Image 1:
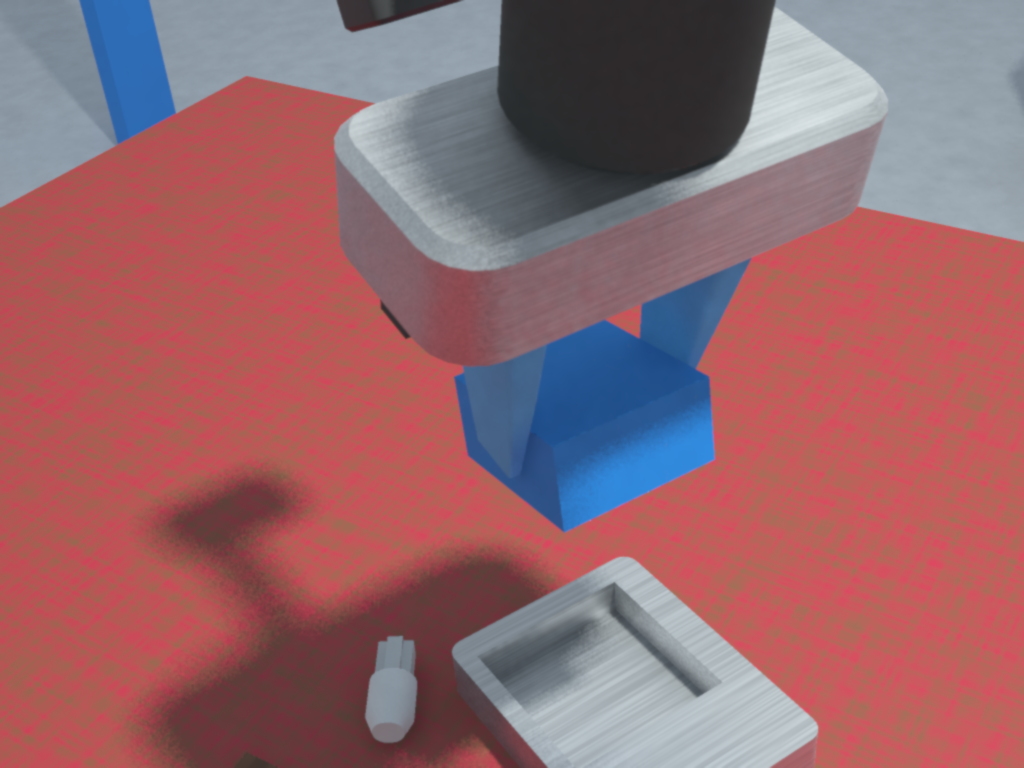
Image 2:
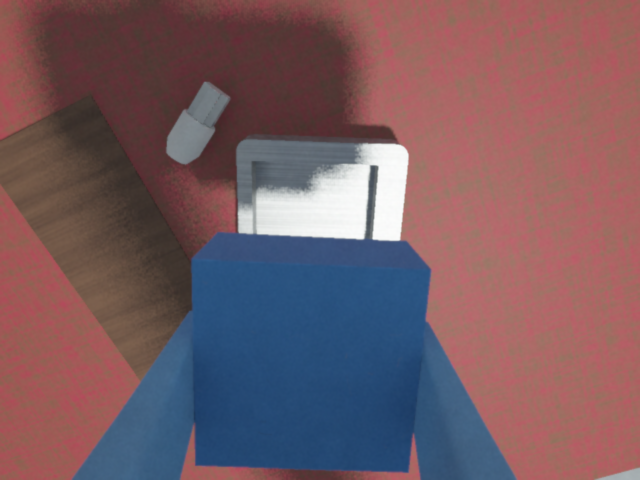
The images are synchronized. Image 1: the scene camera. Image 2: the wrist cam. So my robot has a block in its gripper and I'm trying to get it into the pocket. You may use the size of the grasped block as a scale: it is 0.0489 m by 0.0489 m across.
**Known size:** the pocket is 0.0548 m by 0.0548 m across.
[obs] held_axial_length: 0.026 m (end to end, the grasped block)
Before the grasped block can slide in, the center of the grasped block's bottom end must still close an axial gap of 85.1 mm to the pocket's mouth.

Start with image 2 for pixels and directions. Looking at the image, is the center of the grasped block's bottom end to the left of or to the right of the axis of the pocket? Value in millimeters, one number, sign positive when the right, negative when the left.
+0.1
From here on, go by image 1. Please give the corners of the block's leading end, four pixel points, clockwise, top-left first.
[467, 456], [608, 394], [714, 460], [564, 533]
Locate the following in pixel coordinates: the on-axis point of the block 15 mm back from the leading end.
[582, 411]
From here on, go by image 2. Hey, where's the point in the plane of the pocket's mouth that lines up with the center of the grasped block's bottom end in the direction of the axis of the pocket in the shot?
[313, 224]
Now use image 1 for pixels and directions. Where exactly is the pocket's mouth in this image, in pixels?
[597, 669]
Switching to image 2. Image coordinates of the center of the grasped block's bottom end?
[308, 323]
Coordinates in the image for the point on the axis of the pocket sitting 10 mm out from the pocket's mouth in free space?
[313, 231]
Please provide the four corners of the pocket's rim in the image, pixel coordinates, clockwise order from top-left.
[251, 160], [379, 165], [369, 280], [253, 276]
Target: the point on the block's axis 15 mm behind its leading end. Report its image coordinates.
[307, 349]
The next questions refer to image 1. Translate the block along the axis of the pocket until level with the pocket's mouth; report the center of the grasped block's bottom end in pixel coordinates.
[598, 669]
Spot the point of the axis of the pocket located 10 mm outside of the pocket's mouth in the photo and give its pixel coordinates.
[596, 646]
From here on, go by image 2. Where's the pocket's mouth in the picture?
[313, 223]
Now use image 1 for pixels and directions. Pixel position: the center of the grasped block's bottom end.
[588, 458]
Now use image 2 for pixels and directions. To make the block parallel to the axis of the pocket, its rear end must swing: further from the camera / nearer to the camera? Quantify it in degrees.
further, 7°
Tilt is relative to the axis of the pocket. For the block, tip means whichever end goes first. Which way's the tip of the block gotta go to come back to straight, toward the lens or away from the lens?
Toward
